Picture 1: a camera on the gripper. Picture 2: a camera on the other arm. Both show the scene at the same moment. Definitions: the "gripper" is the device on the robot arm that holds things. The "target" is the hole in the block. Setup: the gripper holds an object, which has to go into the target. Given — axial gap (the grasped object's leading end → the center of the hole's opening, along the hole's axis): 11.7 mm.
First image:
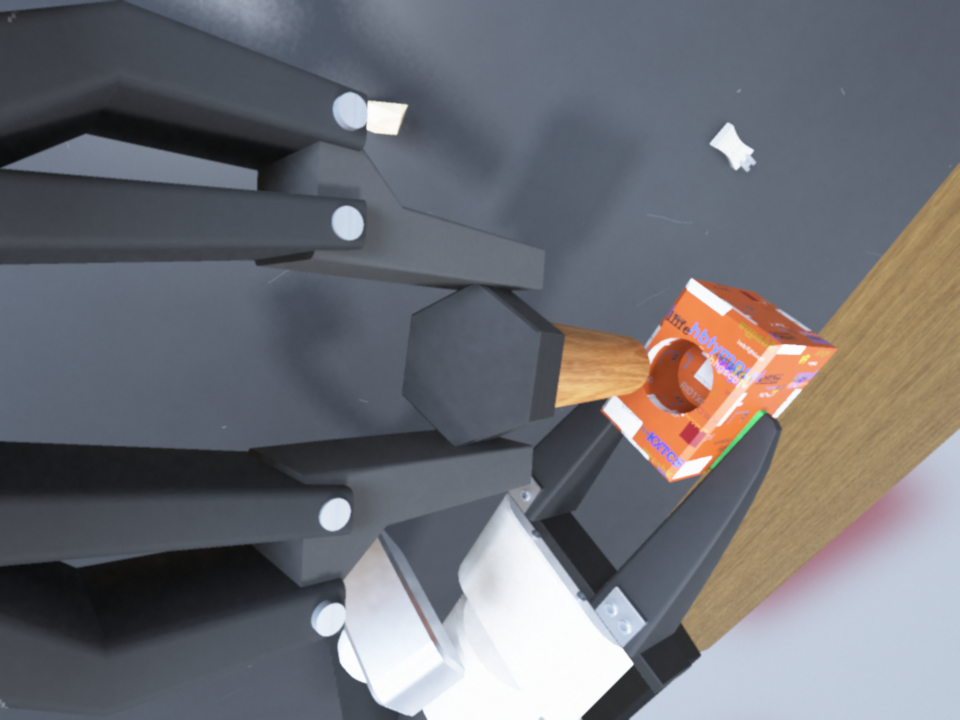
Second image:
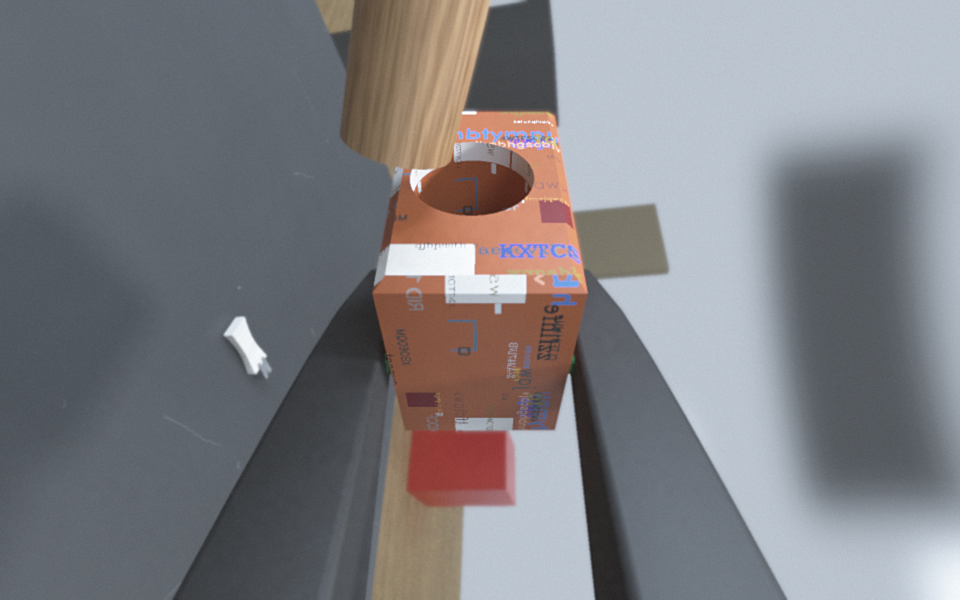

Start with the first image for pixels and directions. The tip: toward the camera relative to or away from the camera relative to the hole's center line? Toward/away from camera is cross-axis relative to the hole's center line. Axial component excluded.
away
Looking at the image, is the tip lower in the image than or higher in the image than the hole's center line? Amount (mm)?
higher, 4.1 mm
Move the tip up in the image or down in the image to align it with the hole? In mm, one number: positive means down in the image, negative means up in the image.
4.1
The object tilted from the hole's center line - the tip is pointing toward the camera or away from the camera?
away
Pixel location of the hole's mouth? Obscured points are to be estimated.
x=675, y=376
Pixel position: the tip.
x=619, y=364
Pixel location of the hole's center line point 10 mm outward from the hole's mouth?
x=660, y=376
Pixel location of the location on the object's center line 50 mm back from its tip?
x=572, y=365
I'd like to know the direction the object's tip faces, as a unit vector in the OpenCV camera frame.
[0.48, 0.01, 0.88]
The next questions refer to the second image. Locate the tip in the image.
x=397, y=144
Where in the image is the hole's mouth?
x=472, y=176
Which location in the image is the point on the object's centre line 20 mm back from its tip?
x=417, y=30
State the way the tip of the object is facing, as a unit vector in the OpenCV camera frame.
[-0.26, 0.78, 0.57]
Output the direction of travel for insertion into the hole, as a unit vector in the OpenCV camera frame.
[0.00, 0.66, 0.75]
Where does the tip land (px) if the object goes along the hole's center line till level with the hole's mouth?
x=404, y=194
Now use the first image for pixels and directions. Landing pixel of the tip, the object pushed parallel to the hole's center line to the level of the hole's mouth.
x=638, y=365
